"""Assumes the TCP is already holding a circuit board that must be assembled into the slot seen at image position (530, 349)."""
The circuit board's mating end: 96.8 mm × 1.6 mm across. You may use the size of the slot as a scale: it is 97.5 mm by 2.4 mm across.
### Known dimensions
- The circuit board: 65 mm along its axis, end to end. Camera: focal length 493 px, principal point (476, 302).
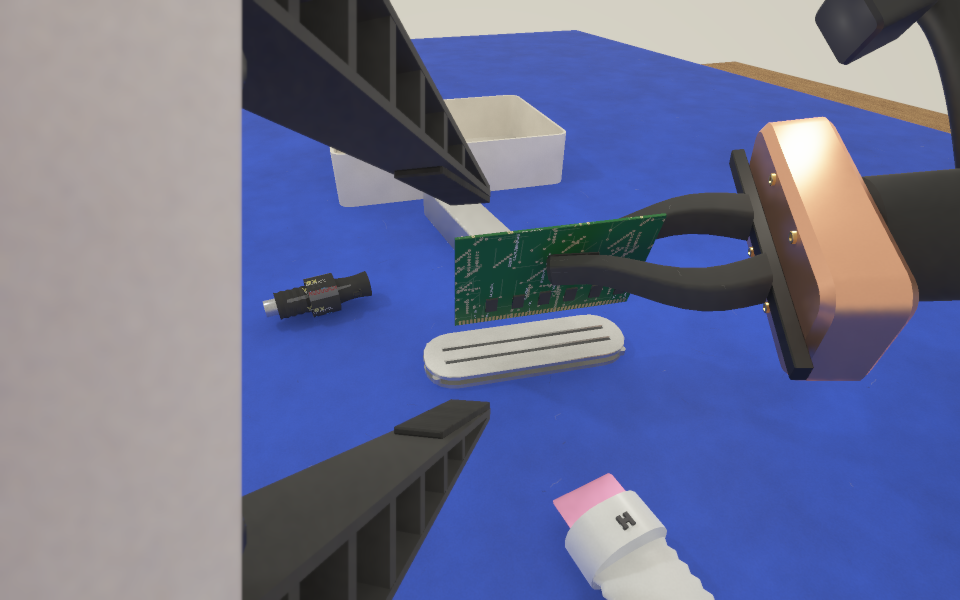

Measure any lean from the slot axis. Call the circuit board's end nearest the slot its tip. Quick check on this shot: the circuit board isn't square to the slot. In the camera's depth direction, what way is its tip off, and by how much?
Away from the camera, 17°
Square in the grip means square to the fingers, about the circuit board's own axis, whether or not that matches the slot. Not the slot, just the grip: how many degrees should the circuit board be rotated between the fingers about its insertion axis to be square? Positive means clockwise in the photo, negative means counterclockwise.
19°
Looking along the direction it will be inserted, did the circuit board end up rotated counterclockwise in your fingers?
Yes
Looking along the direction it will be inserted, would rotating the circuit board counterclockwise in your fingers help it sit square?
No
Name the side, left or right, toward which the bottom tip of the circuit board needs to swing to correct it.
right
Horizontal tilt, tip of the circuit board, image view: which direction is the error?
Left
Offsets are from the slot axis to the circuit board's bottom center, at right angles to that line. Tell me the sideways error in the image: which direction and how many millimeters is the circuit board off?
Right, 5 mm
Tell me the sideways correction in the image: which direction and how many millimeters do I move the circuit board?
Left, 5 mm
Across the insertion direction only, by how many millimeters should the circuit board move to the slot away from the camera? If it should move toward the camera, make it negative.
-3 mm
